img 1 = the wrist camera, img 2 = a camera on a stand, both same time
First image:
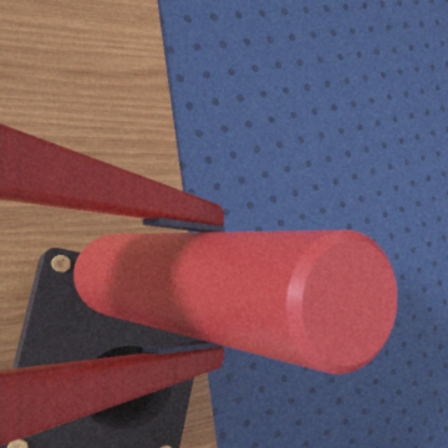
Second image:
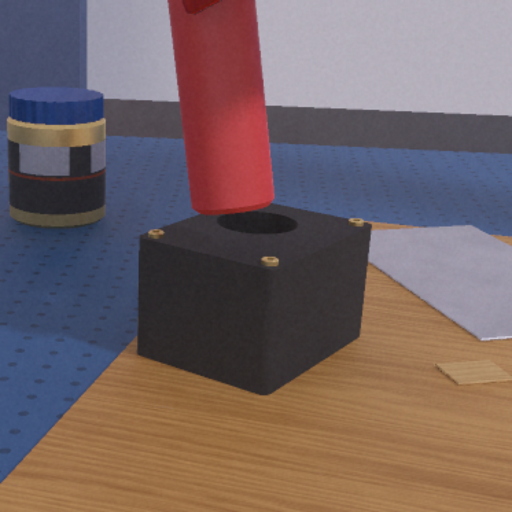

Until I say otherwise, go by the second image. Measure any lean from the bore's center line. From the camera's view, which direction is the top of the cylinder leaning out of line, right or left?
Left
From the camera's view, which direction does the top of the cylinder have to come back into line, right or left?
Right
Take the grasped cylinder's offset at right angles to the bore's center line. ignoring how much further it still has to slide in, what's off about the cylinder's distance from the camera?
it's too close
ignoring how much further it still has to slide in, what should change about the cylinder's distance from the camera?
make it farther
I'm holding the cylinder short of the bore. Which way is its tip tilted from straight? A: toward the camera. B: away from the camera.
A
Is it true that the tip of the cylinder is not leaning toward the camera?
No
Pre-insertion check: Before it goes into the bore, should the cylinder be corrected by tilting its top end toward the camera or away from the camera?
Its top end should be tilted 7° toward the camera.
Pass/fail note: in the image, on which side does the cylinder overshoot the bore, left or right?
Left
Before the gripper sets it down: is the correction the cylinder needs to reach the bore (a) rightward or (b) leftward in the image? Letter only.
a
